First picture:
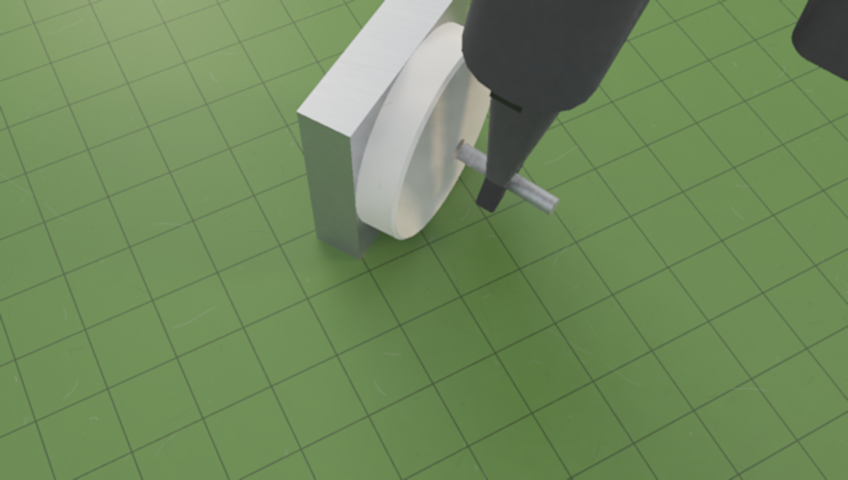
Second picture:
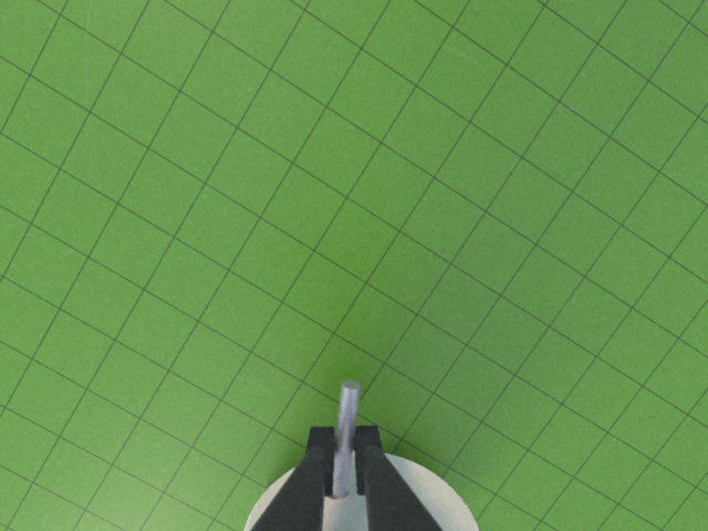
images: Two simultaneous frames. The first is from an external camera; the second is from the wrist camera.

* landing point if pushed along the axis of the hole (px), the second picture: [338, 493]
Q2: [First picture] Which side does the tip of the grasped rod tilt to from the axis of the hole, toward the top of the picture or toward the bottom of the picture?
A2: up
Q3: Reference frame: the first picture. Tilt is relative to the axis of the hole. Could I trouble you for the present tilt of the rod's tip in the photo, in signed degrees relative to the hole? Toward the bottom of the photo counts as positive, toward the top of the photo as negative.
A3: -6°
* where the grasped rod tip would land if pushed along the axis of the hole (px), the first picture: [457, 148]
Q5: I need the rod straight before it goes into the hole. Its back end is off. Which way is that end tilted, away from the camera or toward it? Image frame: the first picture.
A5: Toward the camera.
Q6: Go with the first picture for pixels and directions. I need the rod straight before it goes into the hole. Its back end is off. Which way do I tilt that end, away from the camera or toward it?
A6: Away from the camera.
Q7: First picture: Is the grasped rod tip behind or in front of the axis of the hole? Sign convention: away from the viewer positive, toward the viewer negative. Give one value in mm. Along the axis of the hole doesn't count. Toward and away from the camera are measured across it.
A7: -2.2
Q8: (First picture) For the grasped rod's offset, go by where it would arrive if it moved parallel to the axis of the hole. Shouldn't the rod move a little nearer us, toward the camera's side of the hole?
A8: No
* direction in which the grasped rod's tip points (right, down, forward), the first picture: [-0.81, -0.52, 0.28]
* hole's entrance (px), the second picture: [337, 489]
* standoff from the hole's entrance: 2.0 mm
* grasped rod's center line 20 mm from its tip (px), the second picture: [344, 440]
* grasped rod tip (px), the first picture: [462, 151]
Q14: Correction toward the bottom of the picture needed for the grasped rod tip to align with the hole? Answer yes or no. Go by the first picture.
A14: yes
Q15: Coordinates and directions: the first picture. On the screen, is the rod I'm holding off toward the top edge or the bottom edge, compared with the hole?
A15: top
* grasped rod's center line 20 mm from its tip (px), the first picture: [505, 177]
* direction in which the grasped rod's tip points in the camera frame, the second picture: [-0.11, 0.99, 0.12]
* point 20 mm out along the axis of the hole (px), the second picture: [336, 441]
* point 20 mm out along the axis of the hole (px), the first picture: [504, 172]
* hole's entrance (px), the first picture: [458, 150]
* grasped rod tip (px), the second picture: [338, 488]
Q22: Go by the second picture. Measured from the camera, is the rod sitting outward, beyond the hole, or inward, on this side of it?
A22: Inward
